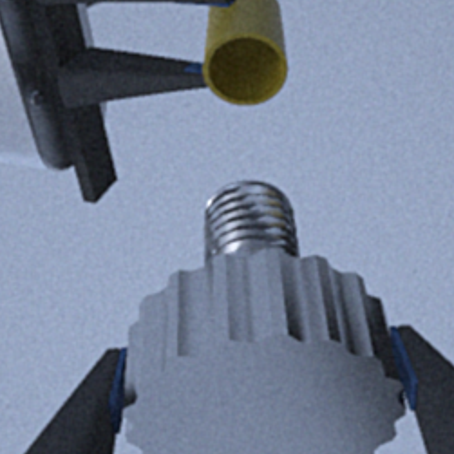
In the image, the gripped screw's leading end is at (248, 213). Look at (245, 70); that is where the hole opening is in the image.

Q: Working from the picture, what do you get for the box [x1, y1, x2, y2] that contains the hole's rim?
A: [208, 37, 282, 101]

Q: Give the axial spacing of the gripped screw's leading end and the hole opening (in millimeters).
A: 48.9 mm

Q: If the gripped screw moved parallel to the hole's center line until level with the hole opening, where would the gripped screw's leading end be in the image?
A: (246, 81)

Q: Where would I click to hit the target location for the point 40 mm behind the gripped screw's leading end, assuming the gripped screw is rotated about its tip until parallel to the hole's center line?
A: (249, 398)

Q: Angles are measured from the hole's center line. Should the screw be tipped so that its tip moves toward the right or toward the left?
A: Its tip should move toward the right.

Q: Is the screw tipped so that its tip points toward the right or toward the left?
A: Its tip points toward the left.

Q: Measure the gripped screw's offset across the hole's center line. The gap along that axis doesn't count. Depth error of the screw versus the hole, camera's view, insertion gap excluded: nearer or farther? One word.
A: farther

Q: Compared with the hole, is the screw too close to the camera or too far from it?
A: Too far
